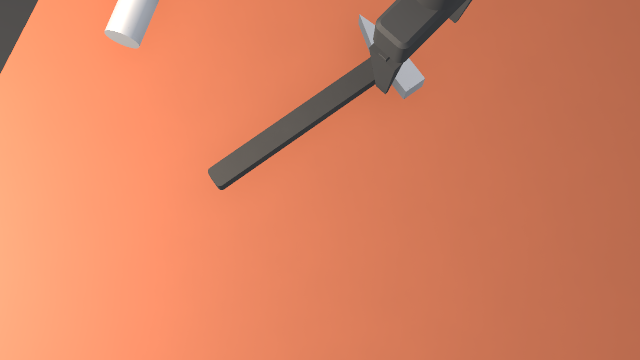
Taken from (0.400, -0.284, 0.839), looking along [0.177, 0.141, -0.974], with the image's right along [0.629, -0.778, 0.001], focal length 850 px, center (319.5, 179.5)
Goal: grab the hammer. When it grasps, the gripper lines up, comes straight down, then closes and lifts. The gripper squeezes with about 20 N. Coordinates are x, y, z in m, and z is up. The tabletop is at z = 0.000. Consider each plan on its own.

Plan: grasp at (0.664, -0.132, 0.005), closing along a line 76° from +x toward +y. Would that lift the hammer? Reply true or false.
true

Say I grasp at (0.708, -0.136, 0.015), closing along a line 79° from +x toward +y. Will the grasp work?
No.

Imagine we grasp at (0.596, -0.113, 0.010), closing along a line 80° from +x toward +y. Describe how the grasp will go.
It swings in the fingers, since they grip too far from its center of mass.

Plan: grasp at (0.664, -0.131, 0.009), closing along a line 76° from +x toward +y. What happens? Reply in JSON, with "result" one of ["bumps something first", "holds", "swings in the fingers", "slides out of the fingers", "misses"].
{"result": "holds"}

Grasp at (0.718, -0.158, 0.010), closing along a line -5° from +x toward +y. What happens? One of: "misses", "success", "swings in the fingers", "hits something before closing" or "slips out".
success

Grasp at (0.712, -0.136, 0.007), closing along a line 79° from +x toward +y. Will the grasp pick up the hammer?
No.

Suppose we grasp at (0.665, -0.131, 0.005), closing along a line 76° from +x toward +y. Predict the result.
It's held firmly, and lifts cleanly.
